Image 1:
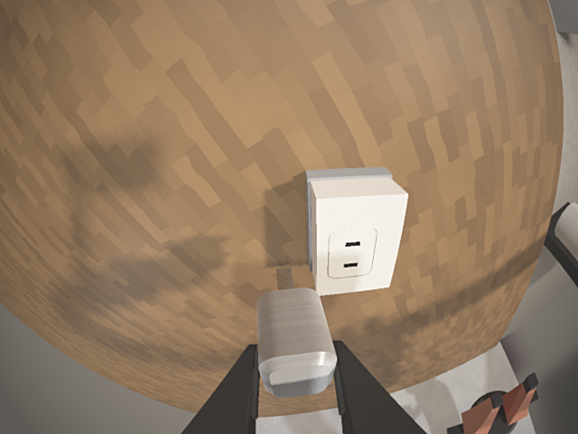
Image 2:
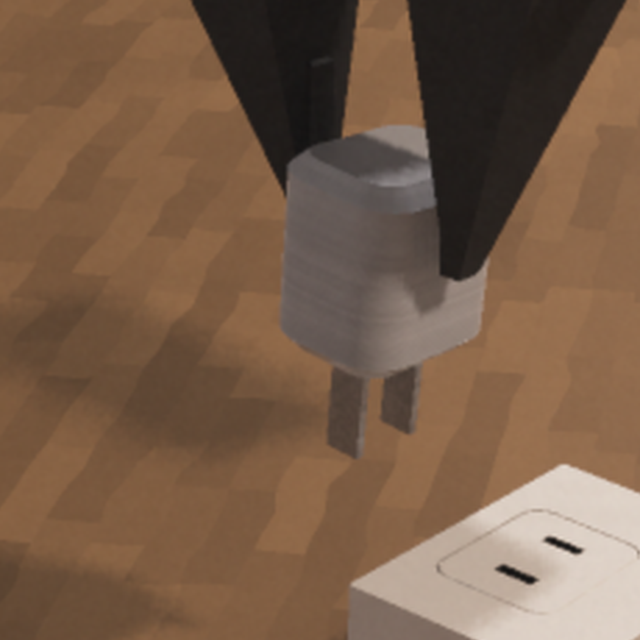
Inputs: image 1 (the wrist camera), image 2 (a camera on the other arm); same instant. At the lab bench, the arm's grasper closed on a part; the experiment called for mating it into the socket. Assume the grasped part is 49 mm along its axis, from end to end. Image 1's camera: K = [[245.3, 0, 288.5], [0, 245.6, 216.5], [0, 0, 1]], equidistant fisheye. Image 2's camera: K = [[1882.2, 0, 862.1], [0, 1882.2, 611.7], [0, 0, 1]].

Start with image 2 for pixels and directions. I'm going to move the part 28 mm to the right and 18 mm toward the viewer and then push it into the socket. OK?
No. Tilt the part's rear end 4 deg to the left and 3 deg away from the viewer, pivoting on its tip. Then make that move, and guide it straight in.
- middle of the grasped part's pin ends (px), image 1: (284, 279)
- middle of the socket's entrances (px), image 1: (351, 255)
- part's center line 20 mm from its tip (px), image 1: (289, 314)
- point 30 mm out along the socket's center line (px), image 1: (369, 300)
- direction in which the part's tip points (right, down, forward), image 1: [-0.11, -0.47, 0.88]
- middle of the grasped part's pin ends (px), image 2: (371, 440)
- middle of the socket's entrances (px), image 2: (540, 559)
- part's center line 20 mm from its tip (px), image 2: (381, 330)
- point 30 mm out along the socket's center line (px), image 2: (552, 390)
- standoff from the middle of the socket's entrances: 11 mm
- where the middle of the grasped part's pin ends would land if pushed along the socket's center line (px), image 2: (370, 497)
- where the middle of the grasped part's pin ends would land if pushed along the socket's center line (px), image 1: (283, 264)
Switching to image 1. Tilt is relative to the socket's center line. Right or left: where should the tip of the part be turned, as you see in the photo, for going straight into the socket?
right
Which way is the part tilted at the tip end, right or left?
Left
